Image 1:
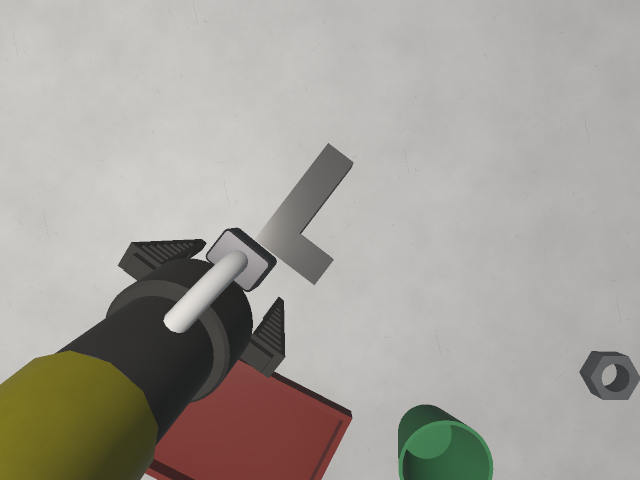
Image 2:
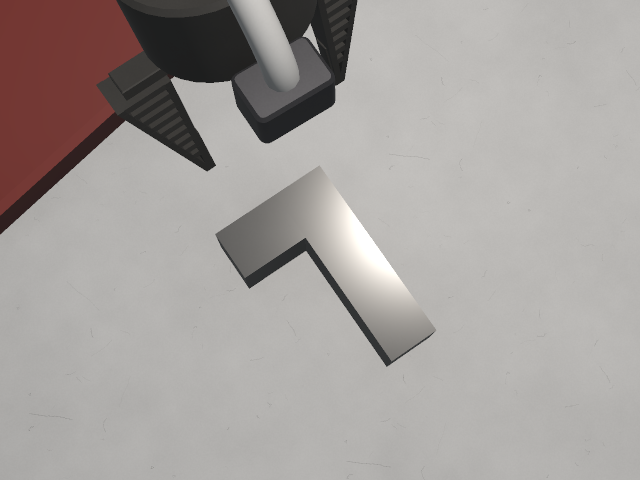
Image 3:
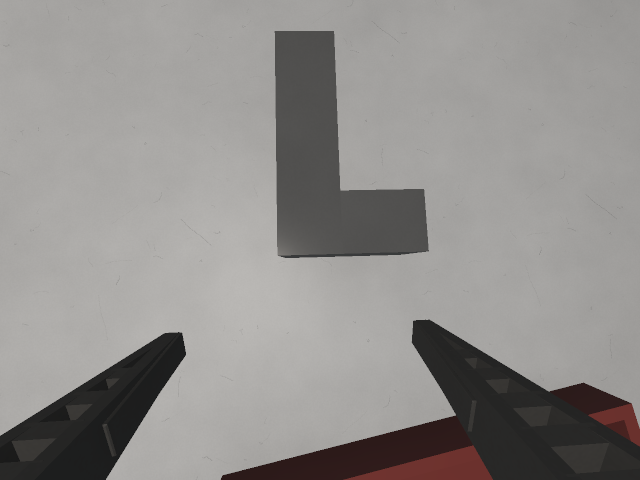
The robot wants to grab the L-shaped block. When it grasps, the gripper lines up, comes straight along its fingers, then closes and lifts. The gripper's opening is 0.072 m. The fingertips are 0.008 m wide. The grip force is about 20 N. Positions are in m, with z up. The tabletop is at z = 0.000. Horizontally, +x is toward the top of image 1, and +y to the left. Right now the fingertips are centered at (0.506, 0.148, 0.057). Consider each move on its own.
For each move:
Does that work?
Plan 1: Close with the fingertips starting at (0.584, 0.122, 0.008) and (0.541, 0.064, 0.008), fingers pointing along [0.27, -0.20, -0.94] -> Yes
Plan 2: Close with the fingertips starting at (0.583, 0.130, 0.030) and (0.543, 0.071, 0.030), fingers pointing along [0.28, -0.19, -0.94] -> Yes
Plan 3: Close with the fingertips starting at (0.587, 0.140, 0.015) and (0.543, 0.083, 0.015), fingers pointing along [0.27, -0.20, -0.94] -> Yes
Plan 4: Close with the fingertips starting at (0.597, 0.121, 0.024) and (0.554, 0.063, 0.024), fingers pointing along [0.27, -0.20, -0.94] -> Yes
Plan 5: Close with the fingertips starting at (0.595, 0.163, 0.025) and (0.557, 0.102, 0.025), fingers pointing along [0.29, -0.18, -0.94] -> No
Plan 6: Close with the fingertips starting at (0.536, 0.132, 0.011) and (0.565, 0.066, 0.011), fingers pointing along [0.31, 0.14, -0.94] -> No
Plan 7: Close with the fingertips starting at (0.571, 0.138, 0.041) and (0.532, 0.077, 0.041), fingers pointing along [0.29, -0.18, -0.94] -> No
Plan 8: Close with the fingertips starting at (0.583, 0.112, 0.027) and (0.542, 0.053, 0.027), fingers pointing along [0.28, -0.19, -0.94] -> Yes
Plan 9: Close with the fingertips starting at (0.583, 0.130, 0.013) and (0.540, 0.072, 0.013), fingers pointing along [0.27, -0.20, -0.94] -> Yes
